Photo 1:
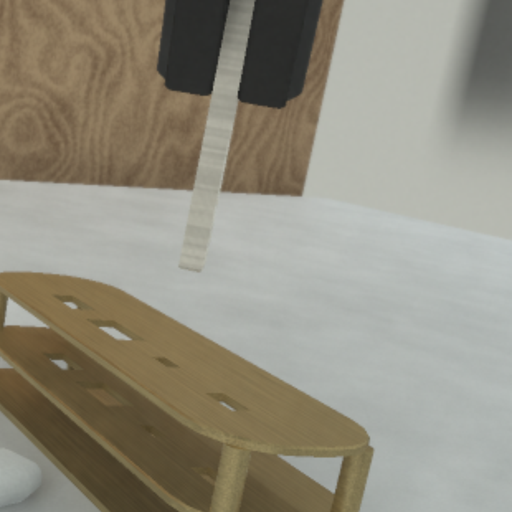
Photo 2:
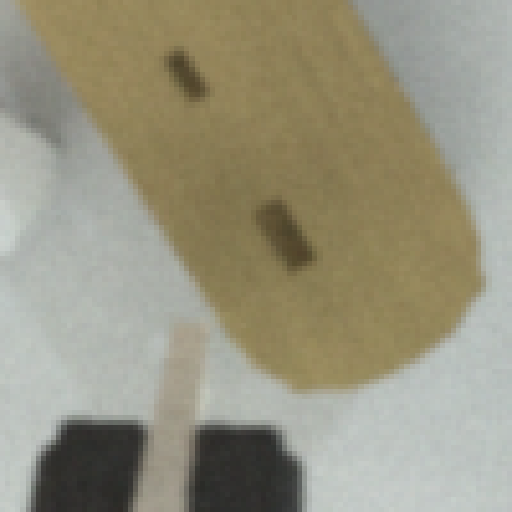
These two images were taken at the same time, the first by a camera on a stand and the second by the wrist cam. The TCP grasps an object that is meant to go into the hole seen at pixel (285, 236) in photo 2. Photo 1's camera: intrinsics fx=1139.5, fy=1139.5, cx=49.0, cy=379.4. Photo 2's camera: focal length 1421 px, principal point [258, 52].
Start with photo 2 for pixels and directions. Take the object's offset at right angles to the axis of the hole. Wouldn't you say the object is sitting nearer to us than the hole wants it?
No
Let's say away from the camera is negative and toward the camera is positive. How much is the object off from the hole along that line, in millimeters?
-8.6 mm
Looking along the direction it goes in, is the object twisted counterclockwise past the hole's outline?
No.
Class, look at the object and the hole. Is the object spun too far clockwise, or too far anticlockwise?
clockwise
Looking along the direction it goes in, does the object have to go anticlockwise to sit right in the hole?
Yes
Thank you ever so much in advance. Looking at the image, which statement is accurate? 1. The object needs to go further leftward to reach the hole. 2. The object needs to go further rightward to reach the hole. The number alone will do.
2
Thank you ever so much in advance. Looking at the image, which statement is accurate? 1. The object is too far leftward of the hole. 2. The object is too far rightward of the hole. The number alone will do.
1
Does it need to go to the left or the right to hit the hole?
right
